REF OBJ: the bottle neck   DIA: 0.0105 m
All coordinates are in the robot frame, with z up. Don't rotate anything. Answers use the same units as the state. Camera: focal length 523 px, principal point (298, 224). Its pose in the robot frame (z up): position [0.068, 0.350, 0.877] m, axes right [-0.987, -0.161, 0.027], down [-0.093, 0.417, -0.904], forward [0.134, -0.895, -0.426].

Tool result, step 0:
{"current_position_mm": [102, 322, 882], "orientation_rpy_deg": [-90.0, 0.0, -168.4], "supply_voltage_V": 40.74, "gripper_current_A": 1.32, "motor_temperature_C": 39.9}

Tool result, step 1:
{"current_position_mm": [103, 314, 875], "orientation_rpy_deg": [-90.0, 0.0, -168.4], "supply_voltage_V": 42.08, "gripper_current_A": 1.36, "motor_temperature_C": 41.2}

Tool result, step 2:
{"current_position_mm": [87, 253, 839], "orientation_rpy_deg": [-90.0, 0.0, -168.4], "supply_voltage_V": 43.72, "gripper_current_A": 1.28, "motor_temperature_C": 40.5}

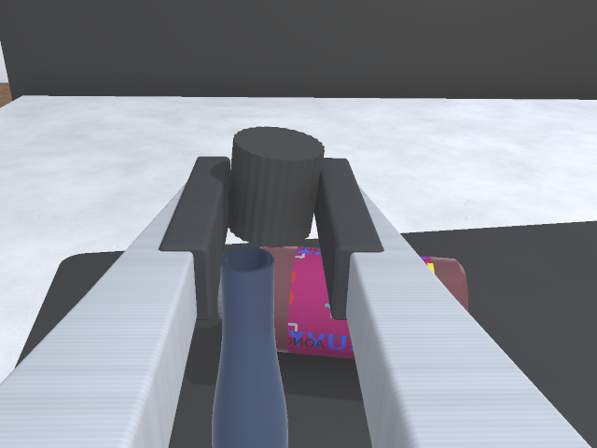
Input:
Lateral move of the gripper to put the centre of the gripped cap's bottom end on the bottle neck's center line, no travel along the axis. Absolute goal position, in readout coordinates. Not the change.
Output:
[90, 258, 839]
